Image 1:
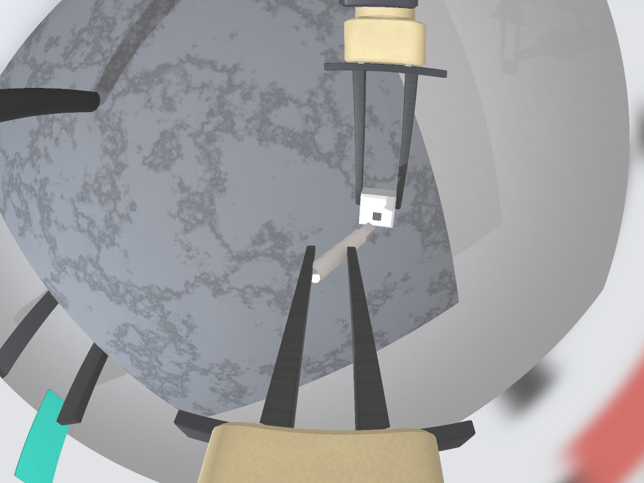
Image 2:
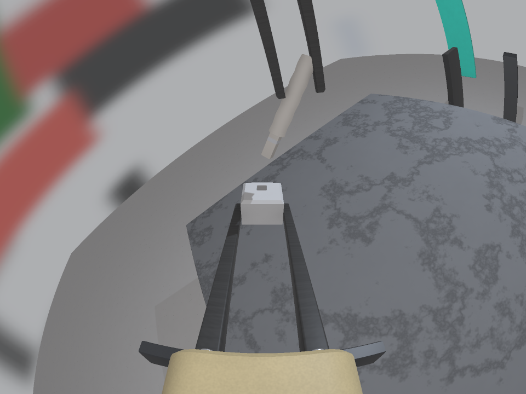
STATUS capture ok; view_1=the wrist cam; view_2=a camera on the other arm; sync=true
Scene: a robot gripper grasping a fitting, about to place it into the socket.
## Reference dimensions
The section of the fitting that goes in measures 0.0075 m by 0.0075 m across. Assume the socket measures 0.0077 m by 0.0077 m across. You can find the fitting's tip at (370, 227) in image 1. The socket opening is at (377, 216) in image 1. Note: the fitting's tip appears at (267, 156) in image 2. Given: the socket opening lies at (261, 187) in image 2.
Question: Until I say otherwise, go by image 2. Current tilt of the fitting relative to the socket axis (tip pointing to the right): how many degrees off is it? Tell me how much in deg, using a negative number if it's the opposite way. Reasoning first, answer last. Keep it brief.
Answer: Tip at (267, 156)
50 mm back along its center line: (294, 92)
If it were straight, that would be at (267, 86)
The difference has a component of 27.1 px to the right
At about 1.52 px/mm, that's 27.1 / 1.52 = 17.8 mm
Its tail end leans asin(17.8 / 50) = 21° that way, so its tip points to the left
Answer: -21
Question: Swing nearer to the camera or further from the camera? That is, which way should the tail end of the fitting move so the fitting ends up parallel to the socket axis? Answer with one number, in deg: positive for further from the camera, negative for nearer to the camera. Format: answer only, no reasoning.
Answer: -1
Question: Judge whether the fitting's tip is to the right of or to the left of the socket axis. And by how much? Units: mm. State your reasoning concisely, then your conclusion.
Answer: Tip at (267, 156), socket at (261, 187)
Gap along the axis ≈ 27.8 mm
Pushed straight in, it lands at (266, 188)
Its miss has a component of 5.0 px to the right
Scale that way ≈ 1.26 px/mm
Offset = 5.0 / 1.26 = 4.0 mm
Answer: 4.0 mm right
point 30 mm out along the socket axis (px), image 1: (374, 231)
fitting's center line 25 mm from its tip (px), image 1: (354, 240)
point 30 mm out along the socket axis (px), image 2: (261, 152)
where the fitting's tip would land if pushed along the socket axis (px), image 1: (372, 214)
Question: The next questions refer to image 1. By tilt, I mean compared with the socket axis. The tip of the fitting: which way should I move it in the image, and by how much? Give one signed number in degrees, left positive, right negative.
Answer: 21°
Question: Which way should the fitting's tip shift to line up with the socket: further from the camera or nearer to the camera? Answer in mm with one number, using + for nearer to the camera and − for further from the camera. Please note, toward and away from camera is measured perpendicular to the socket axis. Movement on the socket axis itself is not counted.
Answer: -0.9
